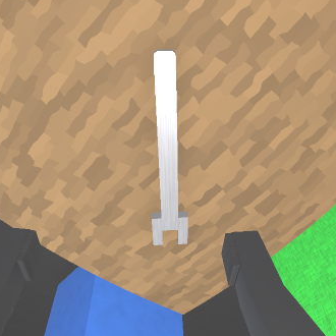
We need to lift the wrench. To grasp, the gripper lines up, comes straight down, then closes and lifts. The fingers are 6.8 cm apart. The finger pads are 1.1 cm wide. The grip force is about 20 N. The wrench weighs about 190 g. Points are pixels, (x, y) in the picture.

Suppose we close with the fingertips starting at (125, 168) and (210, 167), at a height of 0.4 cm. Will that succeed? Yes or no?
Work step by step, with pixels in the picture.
Way in: clear.
The fingers overlap it by 0.5 cm from their tips.
Width at the pads: 1.4 cm
Once gripped, the pads press on it head-on.
Weight: about 190 g
Center of mass: (168, 171), 0.3 cm horizontally from the middle of where it's gripped
The pads can hold that.
Answer: Yes
